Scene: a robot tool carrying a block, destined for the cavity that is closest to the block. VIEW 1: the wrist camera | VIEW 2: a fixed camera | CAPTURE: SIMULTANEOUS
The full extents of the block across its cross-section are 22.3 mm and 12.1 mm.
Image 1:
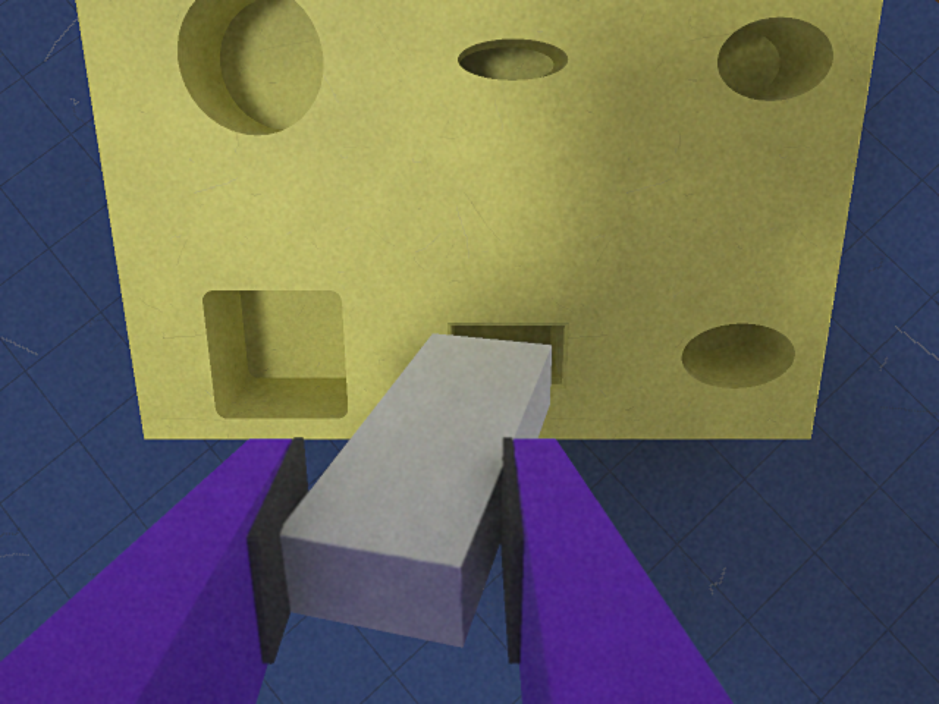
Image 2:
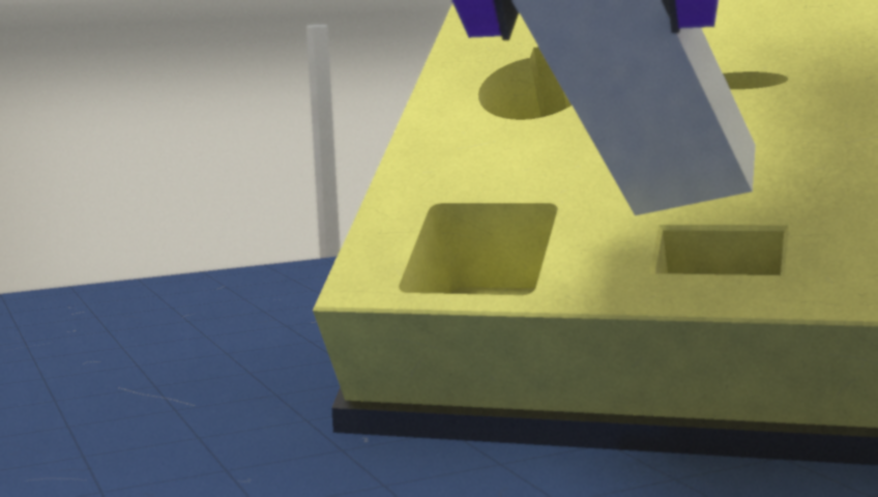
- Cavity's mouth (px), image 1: (507, 356)
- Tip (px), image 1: (491, 368)
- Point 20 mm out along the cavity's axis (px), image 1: (513, 393)
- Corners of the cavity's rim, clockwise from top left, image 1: (451, 326), (565, 326), (562, 385), (451, 385)
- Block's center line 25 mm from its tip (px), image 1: (453, 438)
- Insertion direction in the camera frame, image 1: [0.00, -0.32, 0.95]
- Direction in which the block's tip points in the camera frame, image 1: [0.27, -0.42, 0.87]
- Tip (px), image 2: (695, 181)
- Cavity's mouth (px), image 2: (719, 249)
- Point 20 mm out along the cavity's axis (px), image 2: (712, 164)
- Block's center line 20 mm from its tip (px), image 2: (654, 103)
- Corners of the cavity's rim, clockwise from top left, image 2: (662, 227), (784, 227), (780, 272), (654, 270)
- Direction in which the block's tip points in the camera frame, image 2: [0.47, 0.65, 0.60]
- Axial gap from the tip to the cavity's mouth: 14.2 mm
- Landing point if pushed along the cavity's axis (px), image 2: (700, 240)
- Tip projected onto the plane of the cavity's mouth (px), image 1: (489, 344)
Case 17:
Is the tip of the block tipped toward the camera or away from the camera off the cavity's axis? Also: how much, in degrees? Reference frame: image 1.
Toward, 5°
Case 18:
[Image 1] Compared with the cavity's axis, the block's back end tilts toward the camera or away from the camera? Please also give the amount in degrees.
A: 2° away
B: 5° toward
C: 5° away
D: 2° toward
C
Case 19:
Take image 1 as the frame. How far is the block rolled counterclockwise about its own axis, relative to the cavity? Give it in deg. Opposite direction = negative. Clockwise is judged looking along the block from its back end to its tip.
0
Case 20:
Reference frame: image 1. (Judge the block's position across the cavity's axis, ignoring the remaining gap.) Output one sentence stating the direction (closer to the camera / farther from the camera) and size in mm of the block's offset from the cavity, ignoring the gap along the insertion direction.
The block is 3.0 mm closer to the camera.
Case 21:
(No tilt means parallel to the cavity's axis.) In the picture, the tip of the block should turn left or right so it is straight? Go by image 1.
left
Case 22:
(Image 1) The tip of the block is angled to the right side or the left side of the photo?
It is angled to the right side.
